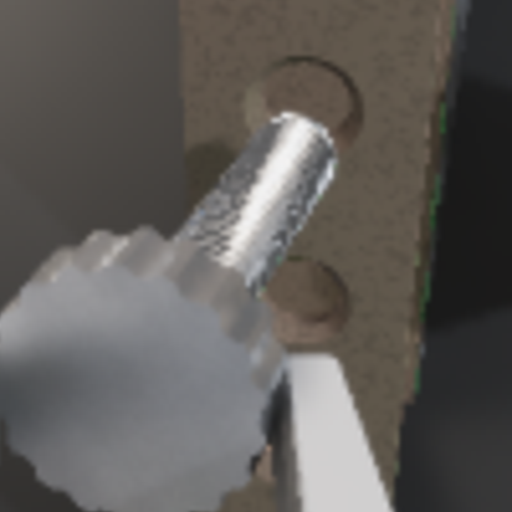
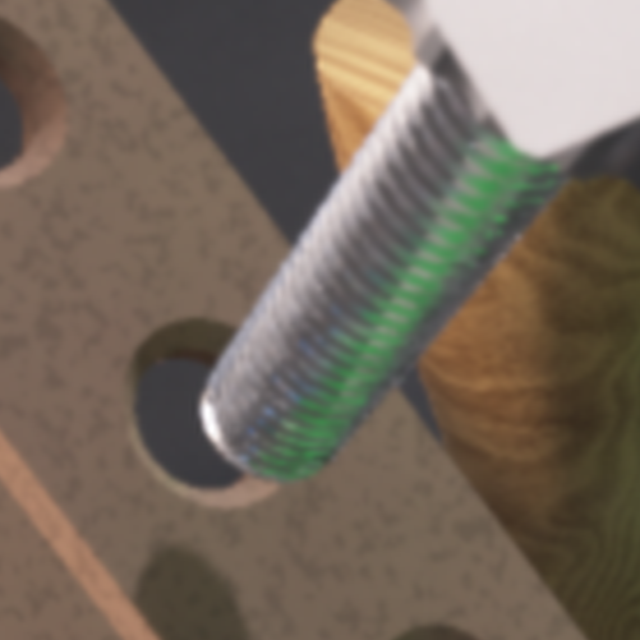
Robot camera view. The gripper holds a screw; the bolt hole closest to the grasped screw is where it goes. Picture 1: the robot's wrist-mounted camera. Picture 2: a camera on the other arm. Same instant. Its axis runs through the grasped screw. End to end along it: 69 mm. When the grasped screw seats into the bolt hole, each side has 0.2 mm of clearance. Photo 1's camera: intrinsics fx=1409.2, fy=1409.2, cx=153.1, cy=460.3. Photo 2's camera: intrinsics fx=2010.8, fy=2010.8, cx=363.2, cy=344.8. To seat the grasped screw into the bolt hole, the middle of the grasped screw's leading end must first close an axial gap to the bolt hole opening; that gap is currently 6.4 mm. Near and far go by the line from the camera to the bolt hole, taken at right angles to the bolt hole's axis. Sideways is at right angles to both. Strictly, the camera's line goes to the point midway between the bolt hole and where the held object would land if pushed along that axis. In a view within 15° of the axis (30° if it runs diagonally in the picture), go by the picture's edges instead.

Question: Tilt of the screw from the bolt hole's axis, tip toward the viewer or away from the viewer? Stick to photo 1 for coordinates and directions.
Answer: Away
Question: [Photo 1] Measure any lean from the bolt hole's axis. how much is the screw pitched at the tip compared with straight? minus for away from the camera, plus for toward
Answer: -9°
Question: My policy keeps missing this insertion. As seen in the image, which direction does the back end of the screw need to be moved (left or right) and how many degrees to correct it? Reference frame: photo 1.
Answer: Right, 7 degrees
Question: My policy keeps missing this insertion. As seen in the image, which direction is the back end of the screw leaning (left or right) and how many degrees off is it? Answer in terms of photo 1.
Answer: Left, 7 degrees
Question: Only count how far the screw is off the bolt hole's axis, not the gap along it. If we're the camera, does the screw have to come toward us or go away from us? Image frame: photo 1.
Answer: toward us
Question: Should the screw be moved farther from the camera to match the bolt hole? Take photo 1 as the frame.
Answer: No
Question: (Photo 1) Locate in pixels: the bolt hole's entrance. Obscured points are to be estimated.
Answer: x=303, y=111
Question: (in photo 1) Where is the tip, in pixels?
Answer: x=294, y=155
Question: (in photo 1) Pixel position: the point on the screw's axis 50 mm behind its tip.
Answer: x=181, y=317
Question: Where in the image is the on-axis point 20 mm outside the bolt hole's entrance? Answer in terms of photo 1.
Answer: x=278, y=191
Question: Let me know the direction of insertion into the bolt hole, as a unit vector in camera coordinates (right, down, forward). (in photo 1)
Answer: [0.23, -0.68, 0.69]
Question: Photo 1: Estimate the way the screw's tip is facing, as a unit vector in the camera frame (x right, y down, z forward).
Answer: [0.32, -0.52, 0.79]
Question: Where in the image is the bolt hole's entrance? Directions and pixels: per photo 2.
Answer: x=213, y=411
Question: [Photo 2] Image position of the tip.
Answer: x=271, y=417
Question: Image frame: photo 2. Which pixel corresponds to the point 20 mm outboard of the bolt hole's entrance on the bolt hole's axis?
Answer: x=337, y=327
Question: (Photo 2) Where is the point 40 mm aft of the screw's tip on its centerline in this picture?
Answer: x=465, y=158
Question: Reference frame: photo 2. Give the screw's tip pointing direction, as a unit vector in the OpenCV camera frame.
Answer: [-0.35, 0.44, 0.83]
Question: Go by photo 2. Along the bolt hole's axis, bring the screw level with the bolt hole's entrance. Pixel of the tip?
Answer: x=234, y=441
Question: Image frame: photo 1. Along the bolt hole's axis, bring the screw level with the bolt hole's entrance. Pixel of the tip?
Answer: x=301, y=130
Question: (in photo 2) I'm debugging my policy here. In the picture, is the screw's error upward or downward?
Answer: Downward
